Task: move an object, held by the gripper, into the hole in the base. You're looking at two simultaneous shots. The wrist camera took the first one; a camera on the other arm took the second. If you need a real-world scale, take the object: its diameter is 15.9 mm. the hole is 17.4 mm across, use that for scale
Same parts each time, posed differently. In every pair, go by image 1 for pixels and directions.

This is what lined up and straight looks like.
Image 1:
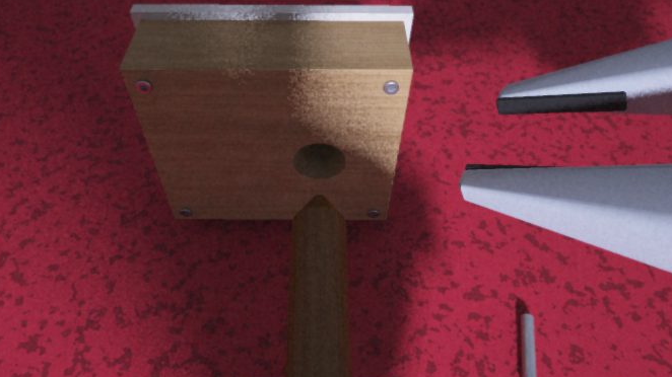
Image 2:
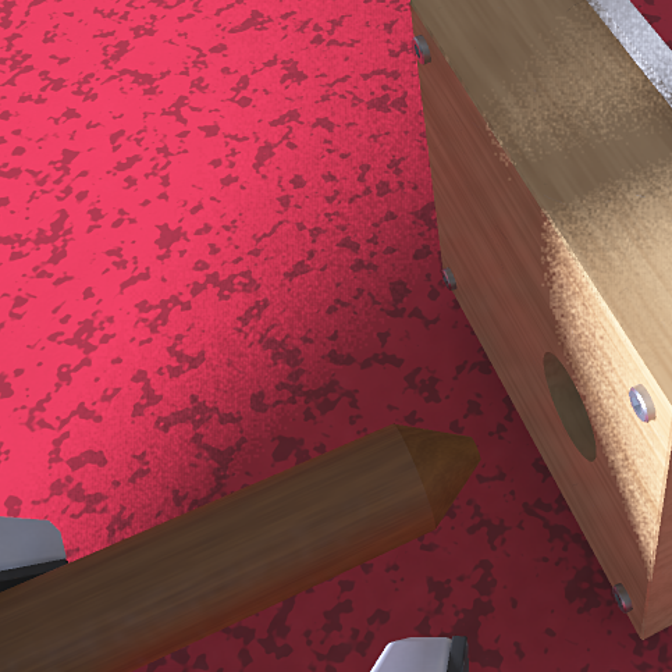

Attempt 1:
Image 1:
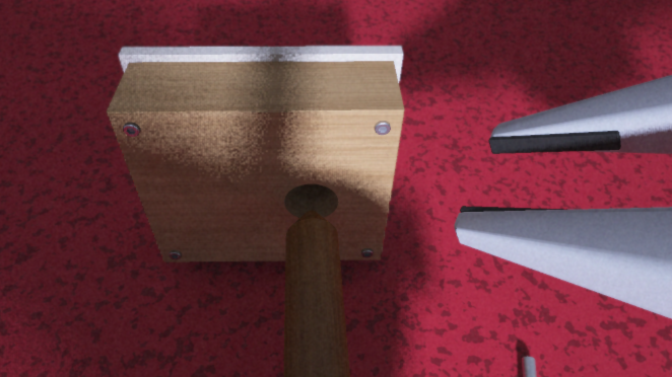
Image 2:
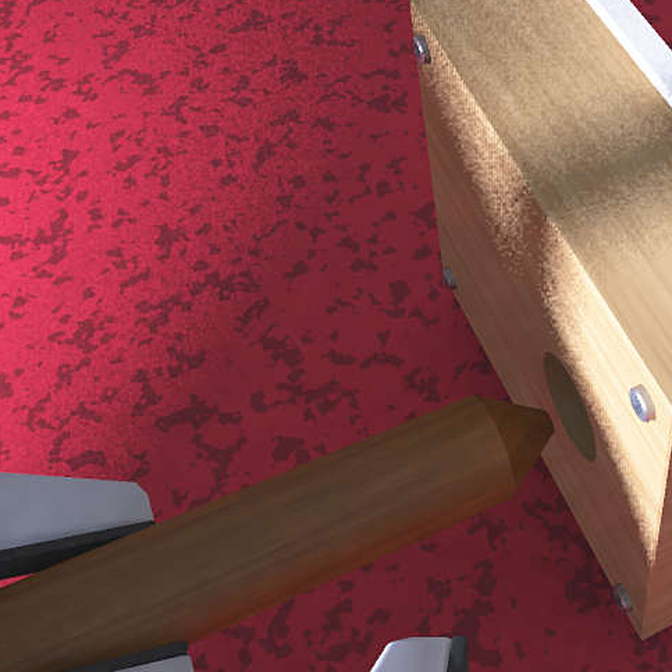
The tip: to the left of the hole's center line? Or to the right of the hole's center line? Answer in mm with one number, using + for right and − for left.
0.0

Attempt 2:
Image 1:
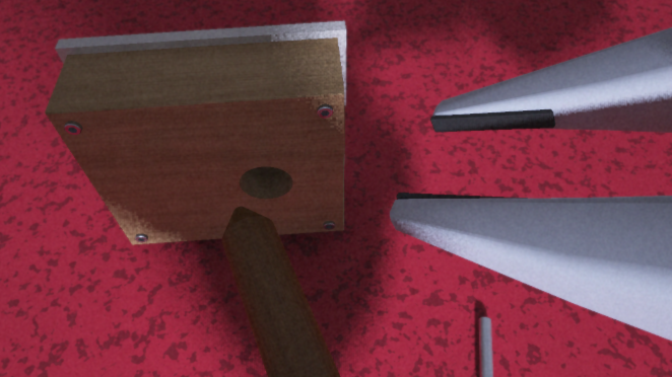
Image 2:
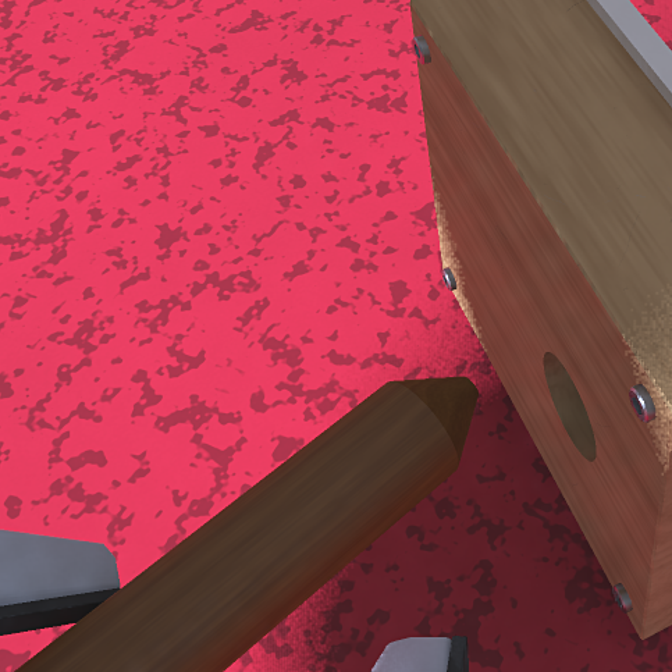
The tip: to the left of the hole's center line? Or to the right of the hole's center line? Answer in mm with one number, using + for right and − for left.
-8.1

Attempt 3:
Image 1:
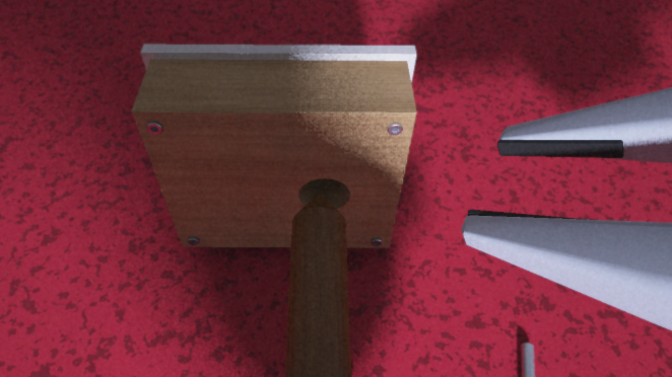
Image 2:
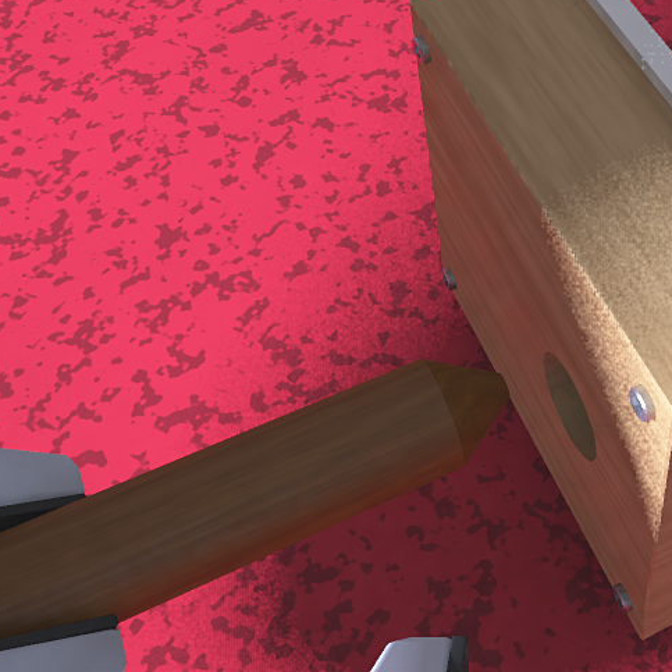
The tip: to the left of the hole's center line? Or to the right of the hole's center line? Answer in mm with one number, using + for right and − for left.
-1.7

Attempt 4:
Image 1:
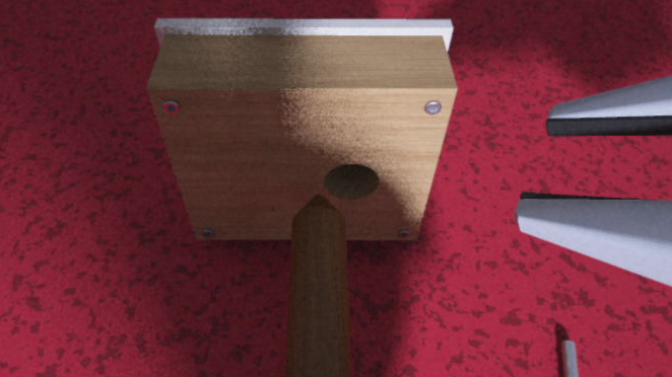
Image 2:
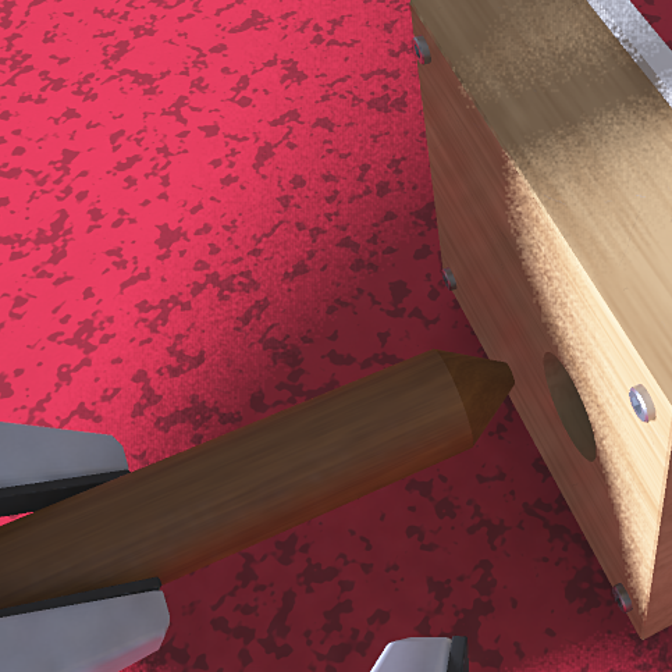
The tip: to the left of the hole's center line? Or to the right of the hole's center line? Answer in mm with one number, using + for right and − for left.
-10.1

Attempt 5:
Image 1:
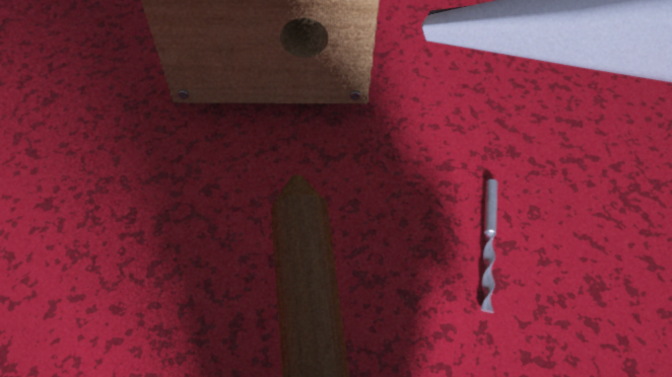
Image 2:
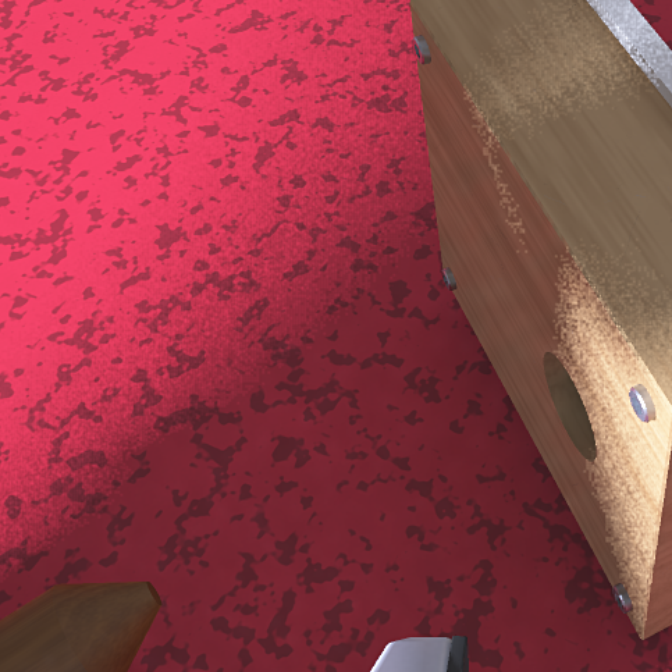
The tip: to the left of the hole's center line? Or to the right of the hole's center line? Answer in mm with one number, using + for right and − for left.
-0.8
